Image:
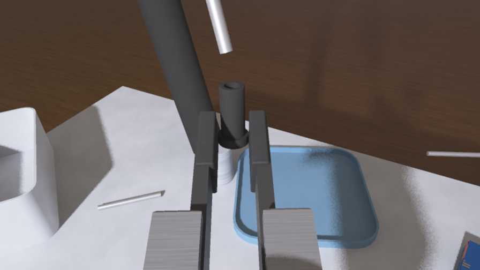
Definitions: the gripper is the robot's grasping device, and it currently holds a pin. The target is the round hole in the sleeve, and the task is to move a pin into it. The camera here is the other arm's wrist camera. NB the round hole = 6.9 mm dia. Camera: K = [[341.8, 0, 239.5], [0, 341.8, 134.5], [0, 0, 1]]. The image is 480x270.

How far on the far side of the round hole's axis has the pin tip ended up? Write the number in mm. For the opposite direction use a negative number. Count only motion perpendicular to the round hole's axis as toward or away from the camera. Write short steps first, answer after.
Leading end at (226, 52), round hole at (231, 85)
Gap along the axis ≈ 5.0 mm
Pushed straight in, it lands at (226, 62)
Its miss has a component of 23.3 px away from the camera
Scale that way ≈ 0.77 px/mm
Offset = 23.3 / 0.77 = 30.3 mm
Answer: 30.3
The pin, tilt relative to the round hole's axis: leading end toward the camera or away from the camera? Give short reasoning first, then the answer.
If it were straight, the pin would be seen about 73° from end-on
It's seen about 87° from end-on
Its tail end leans 87 - 73 = 14° away from the camera, so its leading end points toward the camera
Answer: toward
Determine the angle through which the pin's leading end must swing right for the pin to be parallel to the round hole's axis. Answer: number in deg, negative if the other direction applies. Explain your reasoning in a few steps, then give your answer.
Leading end at (226, 52)
20 mm back along its center line: (215, 9)
If it were straight, that would be at (225, 9)
The difference has a component of 9.7 px left
At about 2.15 px/mm, that's 9.7 / 2.15 = 4.5 mm
Its tail end leans asin(4.5 / 20) = 13° that way, so its leading end points right
Answer: -13
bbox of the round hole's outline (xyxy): [223, 82, 240, 88]
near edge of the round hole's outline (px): (232, 88)
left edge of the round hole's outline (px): (223, 85)
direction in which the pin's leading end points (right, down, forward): [0.25, 0.92, 0.29]
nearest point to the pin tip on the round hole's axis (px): (231, 74)
